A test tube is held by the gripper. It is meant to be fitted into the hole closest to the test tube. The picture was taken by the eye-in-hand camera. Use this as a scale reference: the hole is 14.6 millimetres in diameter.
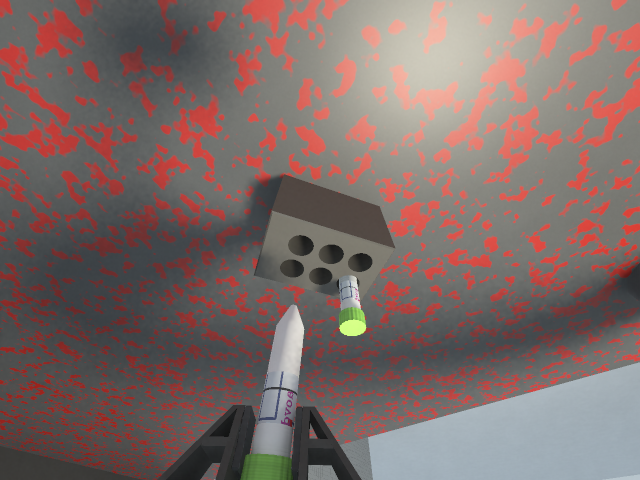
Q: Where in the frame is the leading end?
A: (293, 306)

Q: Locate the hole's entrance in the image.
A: (300, 245)

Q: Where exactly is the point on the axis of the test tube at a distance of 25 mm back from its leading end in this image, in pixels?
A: (284, 366)

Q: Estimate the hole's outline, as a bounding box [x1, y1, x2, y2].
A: [288, 235, 313, 255]

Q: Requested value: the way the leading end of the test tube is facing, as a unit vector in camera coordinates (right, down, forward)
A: [0.06, -0.67, 0.74]

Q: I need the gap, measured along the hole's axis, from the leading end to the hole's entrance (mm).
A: 42.9

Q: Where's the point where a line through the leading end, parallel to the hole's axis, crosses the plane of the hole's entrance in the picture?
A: (300, 247)

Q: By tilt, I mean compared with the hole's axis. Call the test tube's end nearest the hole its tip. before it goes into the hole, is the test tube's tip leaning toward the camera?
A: yes

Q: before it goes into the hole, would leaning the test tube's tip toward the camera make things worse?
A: yes
